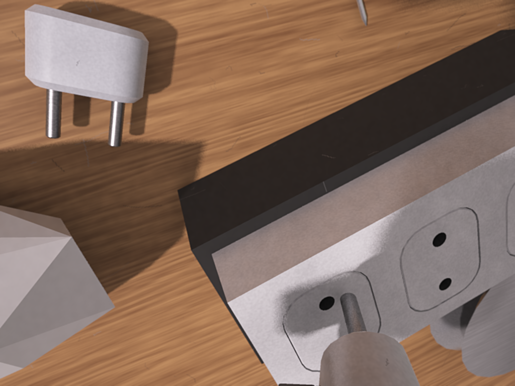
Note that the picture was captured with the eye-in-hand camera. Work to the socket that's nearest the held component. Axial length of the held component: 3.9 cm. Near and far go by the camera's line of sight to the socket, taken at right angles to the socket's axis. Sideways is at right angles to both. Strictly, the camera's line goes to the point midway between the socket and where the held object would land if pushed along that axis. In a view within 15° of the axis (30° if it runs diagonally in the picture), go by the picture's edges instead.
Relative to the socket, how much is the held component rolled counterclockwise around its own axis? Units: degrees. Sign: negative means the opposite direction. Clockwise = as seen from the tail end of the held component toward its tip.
-21
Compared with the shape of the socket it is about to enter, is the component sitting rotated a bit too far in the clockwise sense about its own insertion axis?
Yes
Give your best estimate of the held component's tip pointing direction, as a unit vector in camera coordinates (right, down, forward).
[0.06, -0.41, 0.91]
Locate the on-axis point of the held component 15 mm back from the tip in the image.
(356, 371)
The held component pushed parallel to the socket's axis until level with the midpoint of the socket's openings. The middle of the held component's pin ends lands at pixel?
(340, 317)
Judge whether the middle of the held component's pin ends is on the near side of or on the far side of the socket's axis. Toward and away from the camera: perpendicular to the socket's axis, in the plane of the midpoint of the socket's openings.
Near side
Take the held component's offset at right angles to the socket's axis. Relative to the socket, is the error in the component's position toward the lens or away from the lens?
Toward the lens
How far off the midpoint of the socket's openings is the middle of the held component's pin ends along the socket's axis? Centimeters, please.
0.26 cm
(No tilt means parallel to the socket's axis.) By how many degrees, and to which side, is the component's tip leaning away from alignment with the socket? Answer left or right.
18 degrees, right
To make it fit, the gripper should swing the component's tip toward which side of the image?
Left
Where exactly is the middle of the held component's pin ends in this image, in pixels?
(344, 324)
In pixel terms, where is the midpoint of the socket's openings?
(335, 324)
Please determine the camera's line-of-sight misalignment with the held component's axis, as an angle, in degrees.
46 deg
